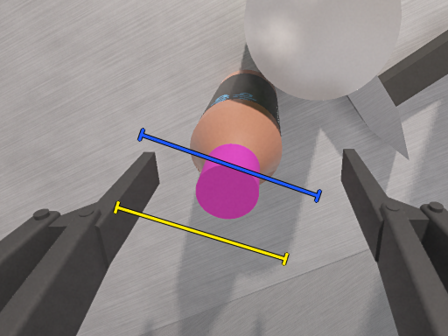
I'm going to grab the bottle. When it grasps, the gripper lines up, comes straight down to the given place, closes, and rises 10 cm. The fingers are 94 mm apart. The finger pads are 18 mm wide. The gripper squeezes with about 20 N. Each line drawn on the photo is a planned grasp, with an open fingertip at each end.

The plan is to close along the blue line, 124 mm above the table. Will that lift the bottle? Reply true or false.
true
